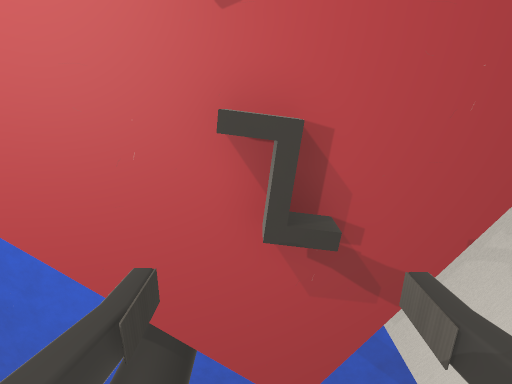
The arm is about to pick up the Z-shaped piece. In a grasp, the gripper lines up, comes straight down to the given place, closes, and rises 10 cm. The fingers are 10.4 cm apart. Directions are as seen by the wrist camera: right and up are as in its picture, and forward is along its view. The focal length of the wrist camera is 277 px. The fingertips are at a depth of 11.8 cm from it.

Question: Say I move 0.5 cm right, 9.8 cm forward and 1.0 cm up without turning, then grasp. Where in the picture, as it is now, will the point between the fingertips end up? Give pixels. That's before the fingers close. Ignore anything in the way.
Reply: [275, 231]

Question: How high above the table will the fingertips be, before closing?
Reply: 1.2 cm

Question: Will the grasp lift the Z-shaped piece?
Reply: Yes

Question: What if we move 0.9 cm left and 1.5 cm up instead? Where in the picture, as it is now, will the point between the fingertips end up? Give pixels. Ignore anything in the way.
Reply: [258, 251]

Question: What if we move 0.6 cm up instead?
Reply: [279, 272]

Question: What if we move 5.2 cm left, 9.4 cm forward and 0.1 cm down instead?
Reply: [201, 246]

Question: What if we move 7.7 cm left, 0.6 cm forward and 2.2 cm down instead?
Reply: [107, 331]
